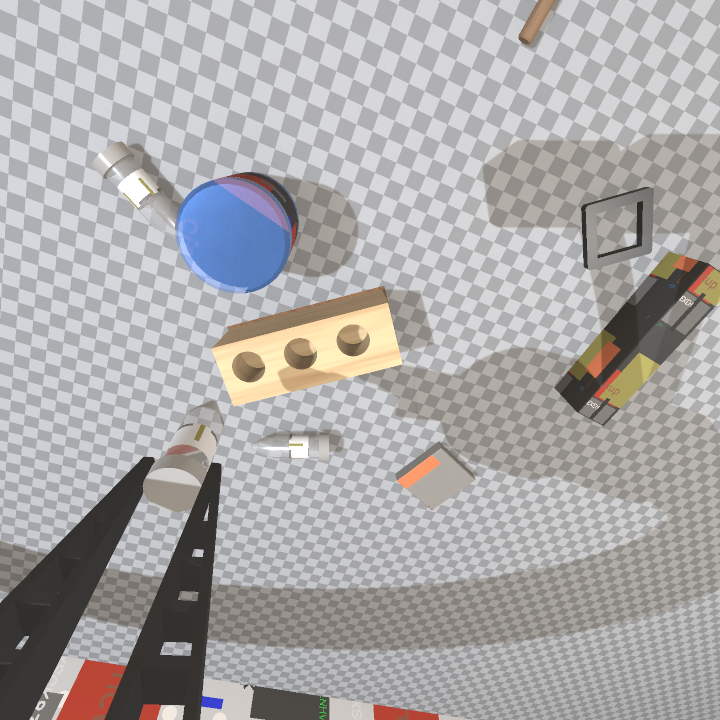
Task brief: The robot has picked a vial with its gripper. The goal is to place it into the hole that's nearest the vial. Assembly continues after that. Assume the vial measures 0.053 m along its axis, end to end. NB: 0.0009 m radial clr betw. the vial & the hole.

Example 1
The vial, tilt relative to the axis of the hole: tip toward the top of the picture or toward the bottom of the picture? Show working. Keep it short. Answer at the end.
Tip at (212, 404)
50 mm back along its center line: (175, 484)
If it were straight, that would be at (168, 468)
The difference has a component of 17.9 px toward the bottom of the picture
At about 2.62 px/mm, that's 17.9 / 2.62 = 6.8 mm
Its back end leans asin(6.8 / 50) = 8° that way, so its tip points toward the top of the picture
Answer: Up

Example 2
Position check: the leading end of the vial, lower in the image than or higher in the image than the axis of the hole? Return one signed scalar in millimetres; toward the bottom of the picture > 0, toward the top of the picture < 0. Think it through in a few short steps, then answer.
Tip at (212, 404), hole at (248, 367)
Gap along the axis ≈ 46.3 mm
Pushed straight in, it lands at (238, 368)
Its miss has a component of 0.9 px toward the bottom of the picture
Scale that way ≈ 1.75 px/mm
Offset = 0.9 / 1.75 = 0.5 mm
Answer: +0.5

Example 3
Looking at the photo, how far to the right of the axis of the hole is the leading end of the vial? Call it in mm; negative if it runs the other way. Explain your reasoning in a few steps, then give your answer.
Tip at (212, 404), hole at (248, 367)
Gap along the axis ≈ 46.3 mm
Pushed straight in, it lands at (238, 368)
Its miss has a component of 10.5 px left
Scale that way ≈ 1.87 px/mm
Offset = 10.5 / 1.87 = 5.6 mm
Answer: -5.6
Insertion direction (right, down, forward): [-0.03, -0.32, 0.95]
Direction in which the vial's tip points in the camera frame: [-0.05, -0.45, 0.89]
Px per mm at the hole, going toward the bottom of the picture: 1.8
